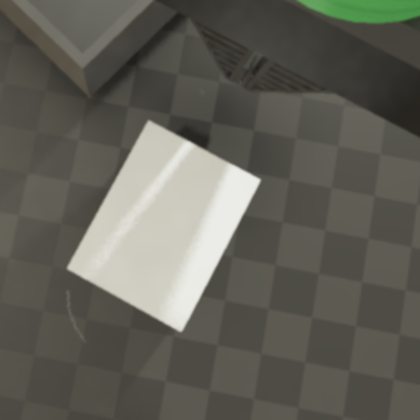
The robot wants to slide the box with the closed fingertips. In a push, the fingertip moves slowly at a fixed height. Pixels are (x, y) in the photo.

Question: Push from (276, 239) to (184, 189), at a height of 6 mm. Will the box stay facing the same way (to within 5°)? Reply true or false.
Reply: false
